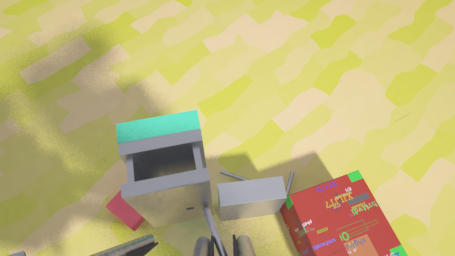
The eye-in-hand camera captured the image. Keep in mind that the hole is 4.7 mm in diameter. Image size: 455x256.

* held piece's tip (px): (205, 207)
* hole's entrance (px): (190, 208)
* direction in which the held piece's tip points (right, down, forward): [-0.38, -0.82, 0.43]
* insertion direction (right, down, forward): [-0.21, -0.87, 0.45]
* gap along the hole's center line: 0.04 cm
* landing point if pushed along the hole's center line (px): (205, 206)
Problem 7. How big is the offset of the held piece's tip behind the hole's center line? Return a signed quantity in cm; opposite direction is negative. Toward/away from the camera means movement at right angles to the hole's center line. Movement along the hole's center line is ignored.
0.30
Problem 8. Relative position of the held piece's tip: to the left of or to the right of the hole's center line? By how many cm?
0.79 cm right
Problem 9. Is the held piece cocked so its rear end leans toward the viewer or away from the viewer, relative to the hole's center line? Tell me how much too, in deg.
0.7 degrees toward
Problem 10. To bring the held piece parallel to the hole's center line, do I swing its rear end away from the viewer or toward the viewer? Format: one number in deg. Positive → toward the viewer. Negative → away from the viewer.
-0.7
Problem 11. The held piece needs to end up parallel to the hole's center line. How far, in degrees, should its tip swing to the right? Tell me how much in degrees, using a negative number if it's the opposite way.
10.5
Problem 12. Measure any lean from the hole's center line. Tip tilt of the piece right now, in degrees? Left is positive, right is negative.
+10.5°
